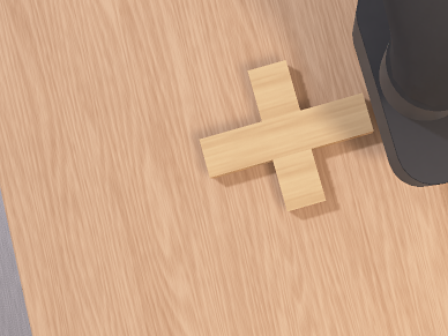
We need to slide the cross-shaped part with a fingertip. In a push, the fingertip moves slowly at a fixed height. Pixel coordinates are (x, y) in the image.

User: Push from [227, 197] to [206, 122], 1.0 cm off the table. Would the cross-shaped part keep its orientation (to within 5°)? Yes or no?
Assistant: No
